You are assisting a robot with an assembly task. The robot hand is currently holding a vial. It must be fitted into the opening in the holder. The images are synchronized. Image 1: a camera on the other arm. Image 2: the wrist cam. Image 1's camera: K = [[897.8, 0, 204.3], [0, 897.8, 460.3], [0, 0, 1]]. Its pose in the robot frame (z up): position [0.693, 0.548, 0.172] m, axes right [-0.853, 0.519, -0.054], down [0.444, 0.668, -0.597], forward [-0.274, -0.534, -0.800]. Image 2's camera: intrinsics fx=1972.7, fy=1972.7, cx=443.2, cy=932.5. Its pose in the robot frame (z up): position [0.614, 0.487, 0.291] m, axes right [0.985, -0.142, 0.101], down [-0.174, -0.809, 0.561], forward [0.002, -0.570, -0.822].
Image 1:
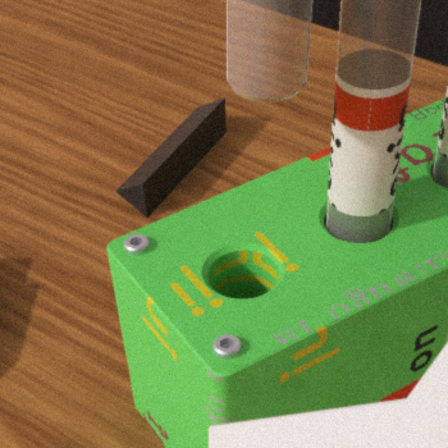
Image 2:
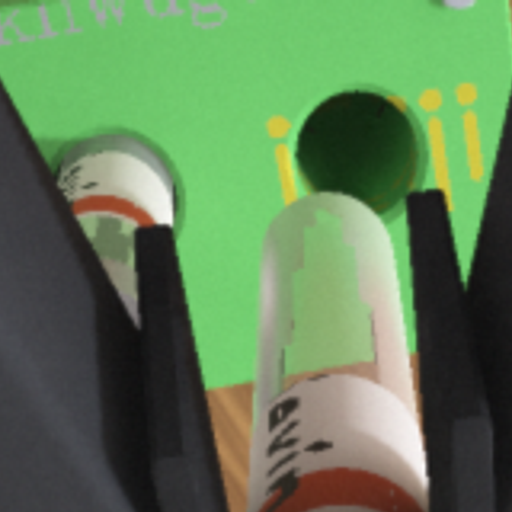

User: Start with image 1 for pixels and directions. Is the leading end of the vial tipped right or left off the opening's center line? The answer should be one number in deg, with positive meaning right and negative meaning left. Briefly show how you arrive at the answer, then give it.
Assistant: Leading end at (266, 83)
10 mm back along its center line: (268, 23)
If it were straight, that would be at (266, 24)
The difference has a component of 2.1 px right
At about 6.3 px/mm, that's 2.1 / 6.3 = 0.3 mm
Its rear end leans asin(0.3 / 10) = 2° that way, so its leading end points left
Answer: -2
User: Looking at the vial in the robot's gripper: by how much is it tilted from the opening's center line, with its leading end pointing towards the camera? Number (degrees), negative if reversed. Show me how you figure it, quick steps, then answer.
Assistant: If it were straight, the vial would be seen about 59° from end-on
It's seen about 61° from end-on
Its rear end leans 61 - 59 = 2° farther from the camera, so its leading end points closer to the camera
Answer: 2
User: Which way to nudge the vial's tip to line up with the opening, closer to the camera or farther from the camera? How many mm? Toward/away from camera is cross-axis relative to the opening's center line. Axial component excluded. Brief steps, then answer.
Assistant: Image 1: leading end at (266, 83), opening at (243, 270)
Image 2: leading end at (327, 258), opening at (357, 158)
Let g be the gap along the axis, d the offset away from image 1's camera, and s the offset to the right in image 1
s ≈ 4.7 mm
In image 1 it looks 30.6 mm out along the axis: 0.75 g + 0.66 d - 0.01 s = 30.6
In image 2 it looks -5.6 mm across the axis (right is positive): -0.63 d - 0.78 s = -5.6
Solving: g = 38.2 mm, d = 3.1 mm
Answer: 3.1 mm closer
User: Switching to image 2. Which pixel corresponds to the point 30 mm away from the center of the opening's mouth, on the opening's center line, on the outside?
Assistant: (376, 227)
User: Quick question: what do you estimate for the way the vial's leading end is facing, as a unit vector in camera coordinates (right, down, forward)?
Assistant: [-0.06, -0.57, 0.82]
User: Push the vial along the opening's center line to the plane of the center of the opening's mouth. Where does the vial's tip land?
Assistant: (309, 167)
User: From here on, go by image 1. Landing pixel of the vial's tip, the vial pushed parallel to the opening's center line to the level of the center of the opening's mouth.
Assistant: (266, 259)
